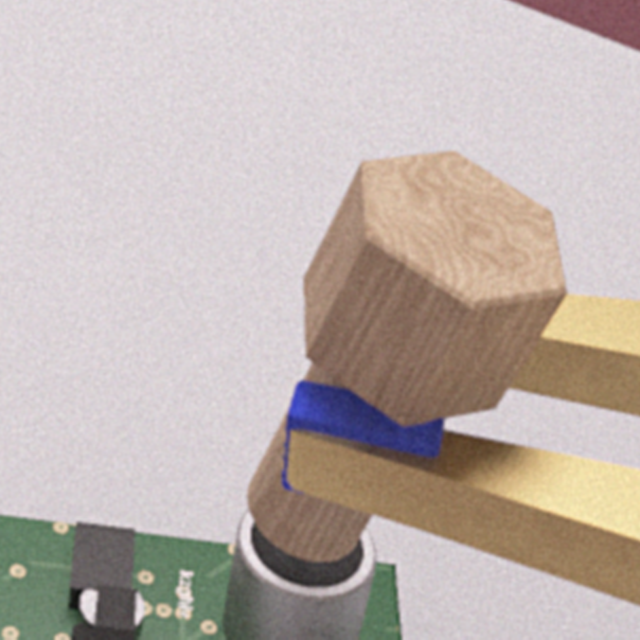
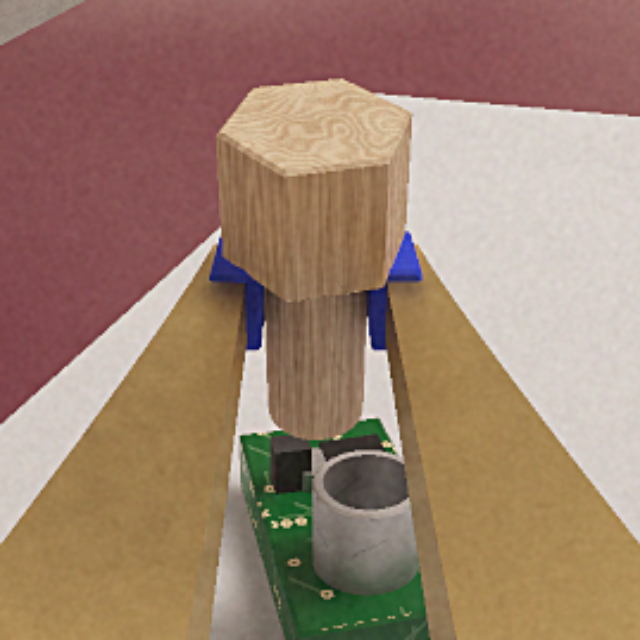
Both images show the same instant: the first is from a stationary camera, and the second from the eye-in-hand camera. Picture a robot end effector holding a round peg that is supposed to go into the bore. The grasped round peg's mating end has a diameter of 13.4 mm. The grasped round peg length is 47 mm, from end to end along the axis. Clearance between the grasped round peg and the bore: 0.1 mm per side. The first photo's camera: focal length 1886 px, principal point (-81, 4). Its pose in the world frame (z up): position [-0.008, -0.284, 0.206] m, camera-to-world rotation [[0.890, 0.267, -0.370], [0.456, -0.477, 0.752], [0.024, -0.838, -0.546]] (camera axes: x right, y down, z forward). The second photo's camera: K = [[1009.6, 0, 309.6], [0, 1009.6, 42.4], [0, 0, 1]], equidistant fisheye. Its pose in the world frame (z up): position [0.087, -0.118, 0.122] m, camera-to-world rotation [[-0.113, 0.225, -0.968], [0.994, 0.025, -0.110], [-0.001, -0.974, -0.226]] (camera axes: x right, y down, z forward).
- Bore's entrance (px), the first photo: (306, 542)
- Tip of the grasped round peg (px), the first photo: (303, 511)
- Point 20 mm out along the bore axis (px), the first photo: (330, 423)
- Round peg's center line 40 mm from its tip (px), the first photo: (438, 267)
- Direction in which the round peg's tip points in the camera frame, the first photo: [-0.22, 0.77, 0.59]
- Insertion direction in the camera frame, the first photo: [-0.02, 0.84, 0.55]
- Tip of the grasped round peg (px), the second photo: (315, 405)
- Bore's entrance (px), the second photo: (369, 481)
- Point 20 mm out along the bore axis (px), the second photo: (373, 368)
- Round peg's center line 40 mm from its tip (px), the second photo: (315, 168)
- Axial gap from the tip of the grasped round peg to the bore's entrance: 13 mm
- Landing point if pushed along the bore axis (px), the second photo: (315, 478)
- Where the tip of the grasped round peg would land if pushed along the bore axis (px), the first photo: (287, 590)

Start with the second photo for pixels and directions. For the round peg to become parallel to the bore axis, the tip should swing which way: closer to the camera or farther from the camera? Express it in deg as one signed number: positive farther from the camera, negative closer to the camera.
-12

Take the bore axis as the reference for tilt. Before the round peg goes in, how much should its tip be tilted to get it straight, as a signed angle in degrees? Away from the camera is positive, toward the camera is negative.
-12°

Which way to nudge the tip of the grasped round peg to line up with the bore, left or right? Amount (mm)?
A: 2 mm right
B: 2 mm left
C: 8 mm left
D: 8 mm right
D

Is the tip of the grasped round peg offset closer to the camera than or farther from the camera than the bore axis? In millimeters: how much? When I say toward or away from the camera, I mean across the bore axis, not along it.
0 mm

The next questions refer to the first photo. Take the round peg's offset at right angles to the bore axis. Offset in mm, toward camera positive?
8 mm
